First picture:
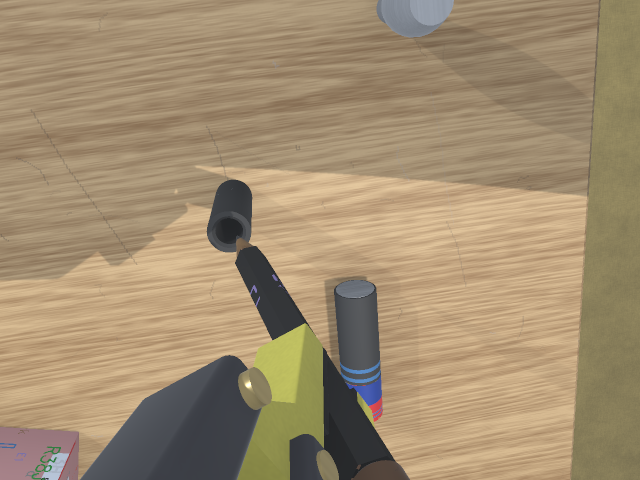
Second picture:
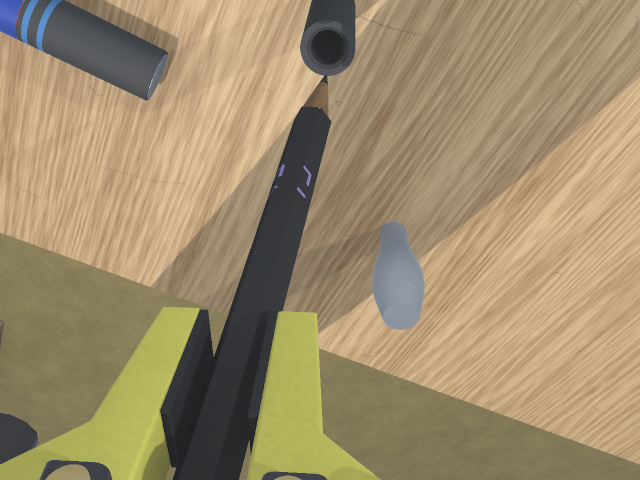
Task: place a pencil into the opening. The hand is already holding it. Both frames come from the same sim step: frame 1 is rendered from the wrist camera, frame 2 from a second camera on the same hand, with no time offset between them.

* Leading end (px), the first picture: x=237, y=236
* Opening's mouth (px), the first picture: x=229, y=232
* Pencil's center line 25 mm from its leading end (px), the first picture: x=254, y=266
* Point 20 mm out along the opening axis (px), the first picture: x=226, y=254
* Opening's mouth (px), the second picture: x=327, y=48
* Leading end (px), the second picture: x=325, y=76
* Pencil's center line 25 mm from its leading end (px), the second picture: x=308, y=134
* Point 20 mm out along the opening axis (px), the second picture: x=324, y=75
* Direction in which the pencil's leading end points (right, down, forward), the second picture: [0.17, -0.73, 0.66]
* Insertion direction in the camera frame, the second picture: [0.06, -0.60, 0.80]
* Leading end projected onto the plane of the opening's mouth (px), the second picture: x=327, y=62
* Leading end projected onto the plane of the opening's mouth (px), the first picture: x=238, y=226

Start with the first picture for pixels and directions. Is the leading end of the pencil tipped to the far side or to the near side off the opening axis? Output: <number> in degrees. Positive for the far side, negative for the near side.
+2

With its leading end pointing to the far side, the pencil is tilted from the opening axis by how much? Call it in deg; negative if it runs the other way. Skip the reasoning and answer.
+2

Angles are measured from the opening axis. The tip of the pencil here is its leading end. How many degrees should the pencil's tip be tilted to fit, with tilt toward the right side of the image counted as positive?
12°

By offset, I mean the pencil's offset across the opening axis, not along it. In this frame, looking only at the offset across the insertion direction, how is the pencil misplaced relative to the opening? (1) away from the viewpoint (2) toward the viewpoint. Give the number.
2

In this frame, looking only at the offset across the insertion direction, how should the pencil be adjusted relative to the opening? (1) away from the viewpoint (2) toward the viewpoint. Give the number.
1

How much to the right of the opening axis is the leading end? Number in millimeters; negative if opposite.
+2.9

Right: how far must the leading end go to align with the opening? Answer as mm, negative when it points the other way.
-2.9

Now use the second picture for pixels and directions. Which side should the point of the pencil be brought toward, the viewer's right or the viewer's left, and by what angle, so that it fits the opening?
The viewer's left, 5°
